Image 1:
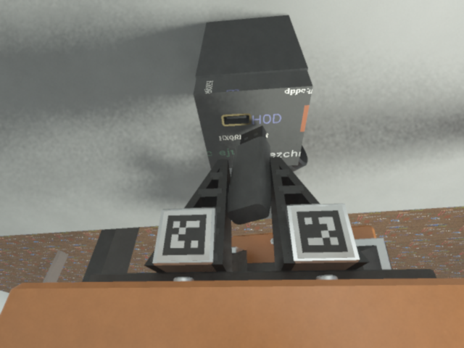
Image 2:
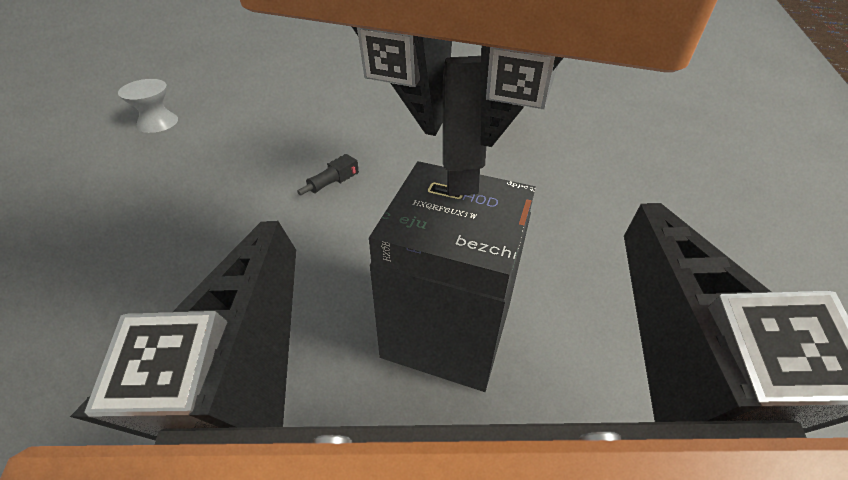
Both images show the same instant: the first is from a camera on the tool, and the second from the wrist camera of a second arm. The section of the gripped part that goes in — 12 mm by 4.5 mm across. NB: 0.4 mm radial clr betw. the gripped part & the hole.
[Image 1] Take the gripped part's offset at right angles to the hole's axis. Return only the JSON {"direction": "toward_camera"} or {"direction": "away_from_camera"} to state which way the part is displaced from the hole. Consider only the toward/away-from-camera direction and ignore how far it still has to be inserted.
{"direction": "away_from_camera"}

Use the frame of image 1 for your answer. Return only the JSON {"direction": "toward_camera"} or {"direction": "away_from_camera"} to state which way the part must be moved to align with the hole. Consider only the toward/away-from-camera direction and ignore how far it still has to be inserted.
{"direction": "toward_camera"}

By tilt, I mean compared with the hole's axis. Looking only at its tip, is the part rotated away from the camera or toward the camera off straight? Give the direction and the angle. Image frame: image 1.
Away from the camera, 8°

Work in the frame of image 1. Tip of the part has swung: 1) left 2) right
2

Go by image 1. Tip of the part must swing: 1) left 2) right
1

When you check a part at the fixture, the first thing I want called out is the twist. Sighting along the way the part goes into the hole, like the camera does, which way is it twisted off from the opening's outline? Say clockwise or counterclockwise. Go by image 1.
counterclockwise

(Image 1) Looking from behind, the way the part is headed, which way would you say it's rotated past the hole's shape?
Counterclockwise.

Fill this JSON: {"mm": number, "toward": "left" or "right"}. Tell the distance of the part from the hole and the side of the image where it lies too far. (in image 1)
{"mm": 8.2, "toward": "right"}

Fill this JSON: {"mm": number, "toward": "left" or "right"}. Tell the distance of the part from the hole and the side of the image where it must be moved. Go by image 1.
{"mm": 8.2, "toward": "left"}

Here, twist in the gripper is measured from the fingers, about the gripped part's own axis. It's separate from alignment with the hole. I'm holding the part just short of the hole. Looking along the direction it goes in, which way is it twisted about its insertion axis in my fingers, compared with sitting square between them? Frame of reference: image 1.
Counterclockwise
